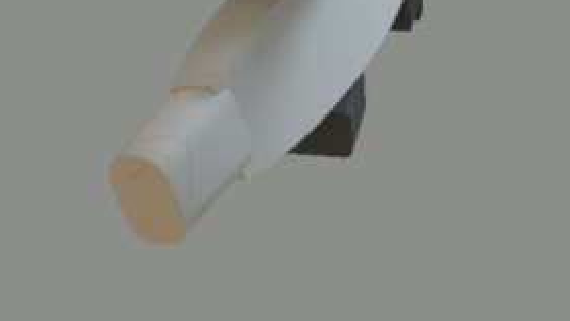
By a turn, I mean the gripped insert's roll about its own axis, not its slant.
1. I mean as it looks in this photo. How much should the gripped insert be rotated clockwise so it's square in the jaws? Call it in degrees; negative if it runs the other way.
16
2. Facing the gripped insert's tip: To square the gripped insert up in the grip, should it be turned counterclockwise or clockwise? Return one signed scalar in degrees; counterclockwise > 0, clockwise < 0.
-16
